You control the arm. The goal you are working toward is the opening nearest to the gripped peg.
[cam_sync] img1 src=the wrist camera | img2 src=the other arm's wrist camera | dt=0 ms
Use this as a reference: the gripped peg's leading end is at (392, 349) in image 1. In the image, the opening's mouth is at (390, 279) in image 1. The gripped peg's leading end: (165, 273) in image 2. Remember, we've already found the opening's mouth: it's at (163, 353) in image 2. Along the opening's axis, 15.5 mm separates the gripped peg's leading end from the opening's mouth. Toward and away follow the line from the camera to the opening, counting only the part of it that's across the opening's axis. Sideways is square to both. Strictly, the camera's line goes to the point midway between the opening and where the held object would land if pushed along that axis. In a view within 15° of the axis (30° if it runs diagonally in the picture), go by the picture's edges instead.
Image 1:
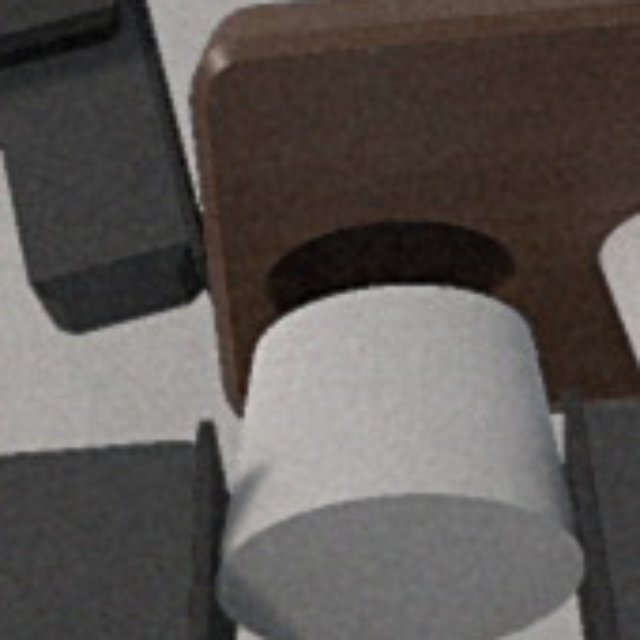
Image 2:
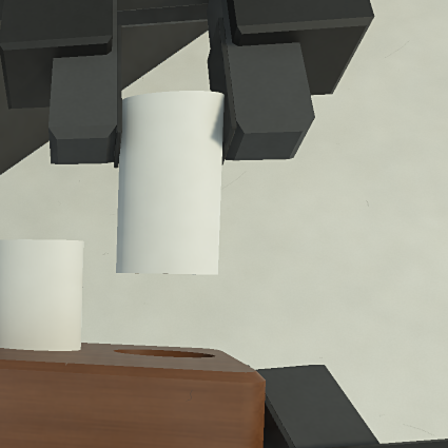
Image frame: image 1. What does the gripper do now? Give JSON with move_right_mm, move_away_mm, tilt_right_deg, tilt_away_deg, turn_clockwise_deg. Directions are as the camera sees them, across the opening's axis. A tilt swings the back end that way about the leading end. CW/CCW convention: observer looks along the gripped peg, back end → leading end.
{"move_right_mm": 0.0, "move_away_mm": 0.0, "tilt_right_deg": 0, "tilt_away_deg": 0, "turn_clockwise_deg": 0}

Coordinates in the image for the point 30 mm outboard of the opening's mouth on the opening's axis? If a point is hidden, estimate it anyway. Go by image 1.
(395, 431)

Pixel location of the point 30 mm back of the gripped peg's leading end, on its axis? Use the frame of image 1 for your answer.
(398, 544)

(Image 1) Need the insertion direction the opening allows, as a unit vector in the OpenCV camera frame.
[0.03, -0.22, 0.98]

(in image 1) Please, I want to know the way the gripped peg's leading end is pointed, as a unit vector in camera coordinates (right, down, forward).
[0.03, -0.22, 0.98]

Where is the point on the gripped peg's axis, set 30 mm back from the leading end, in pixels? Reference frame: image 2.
(170, 117)

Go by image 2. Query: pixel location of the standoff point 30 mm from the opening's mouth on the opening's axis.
(168, 199)

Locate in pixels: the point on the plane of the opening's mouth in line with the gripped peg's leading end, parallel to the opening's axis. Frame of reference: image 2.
(163, 353)

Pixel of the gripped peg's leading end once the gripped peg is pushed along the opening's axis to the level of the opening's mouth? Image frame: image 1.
(390, 279)
